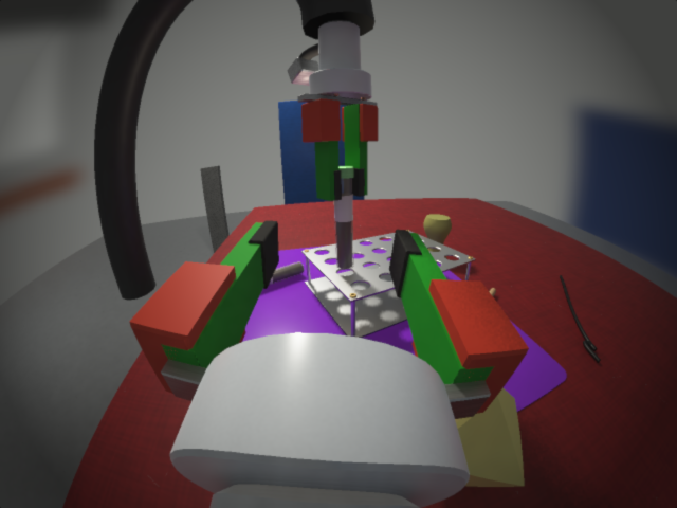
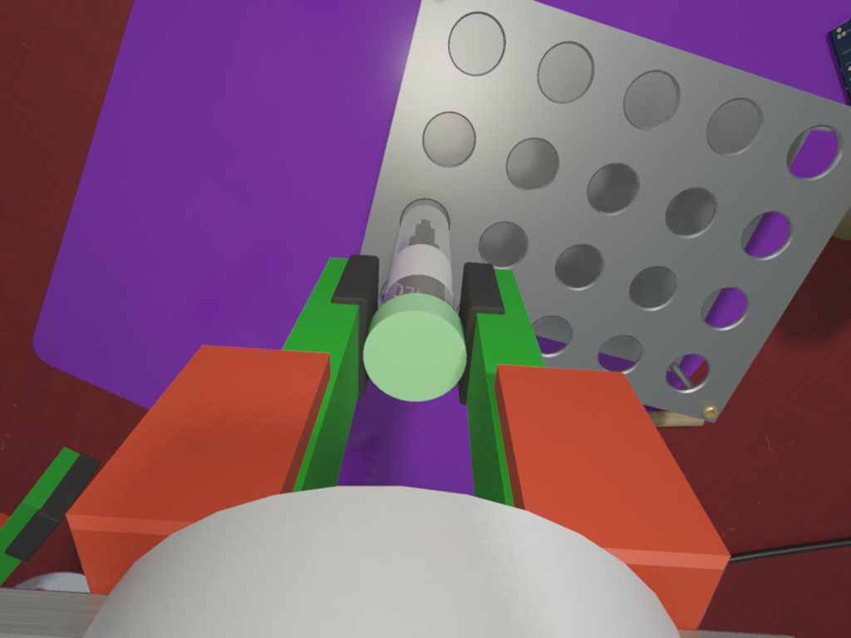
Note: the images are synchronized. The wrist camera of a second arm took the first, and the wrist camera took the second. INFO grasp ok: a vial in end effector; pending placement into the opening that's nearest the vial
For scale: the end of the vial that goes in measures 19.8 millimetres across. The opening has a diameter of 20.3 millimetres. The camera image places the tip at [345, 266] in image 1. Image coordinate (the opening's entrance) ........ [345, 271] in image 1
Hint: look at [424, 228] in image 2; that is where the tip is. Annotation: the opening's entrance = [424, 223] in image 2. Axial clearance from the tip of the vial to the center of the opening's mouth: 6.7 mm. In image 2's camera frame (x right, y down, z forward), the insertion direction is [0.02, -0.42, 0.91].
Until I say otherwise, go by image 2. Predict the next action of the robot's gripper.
It's lined up and straight, so guide it straight in.
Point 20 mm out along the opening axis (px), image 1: [344, 255]
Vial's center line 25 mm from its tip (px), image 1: [344, 245]
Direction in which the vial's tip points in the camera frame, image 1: [0.04, 0.93, 0.38]
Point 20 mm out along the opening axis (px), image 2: [423, 236]
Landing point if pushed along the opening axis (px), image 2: [424, 223]
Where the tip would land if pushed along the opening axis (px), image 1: [345, 271]
